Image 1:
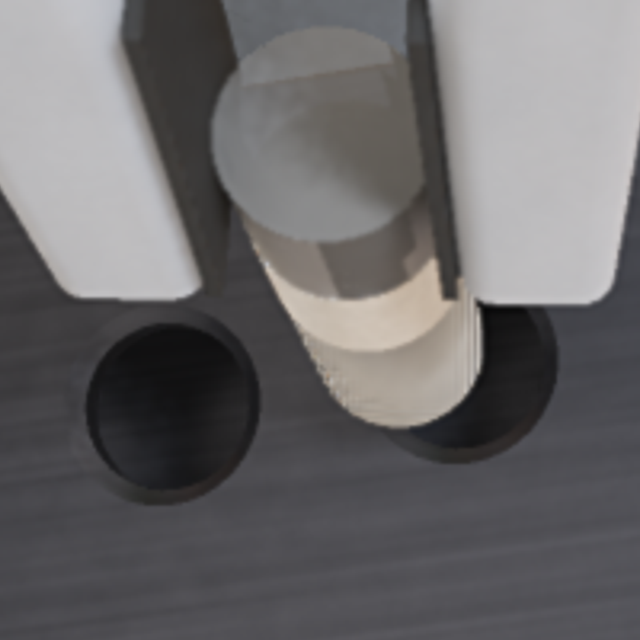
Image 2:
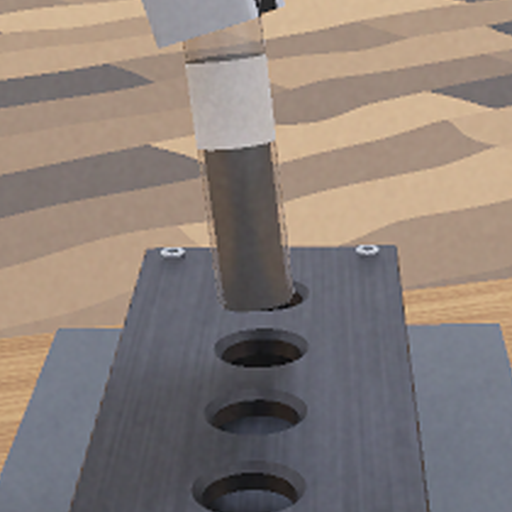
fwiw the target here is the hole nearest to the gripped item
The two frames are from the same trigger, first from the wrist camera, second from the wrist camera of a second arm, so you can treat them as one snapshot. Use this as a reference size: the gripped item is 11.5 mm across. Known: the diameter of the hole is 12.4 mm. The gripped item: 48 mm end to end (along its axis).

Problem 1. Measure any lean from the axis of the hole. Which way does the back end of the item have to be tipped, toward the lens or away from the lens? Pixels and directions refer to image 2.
Toward the lens

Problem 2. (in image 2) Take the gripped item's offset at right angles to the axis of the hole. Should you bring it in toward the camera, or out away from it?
Out away from it

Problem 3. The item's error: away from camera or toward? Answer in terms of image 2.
Toward the camera.

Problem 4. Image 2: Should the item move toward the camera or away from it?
away

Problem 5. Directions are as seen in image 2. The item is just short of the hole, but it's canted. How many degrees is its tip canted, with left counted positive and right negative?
-4.8°
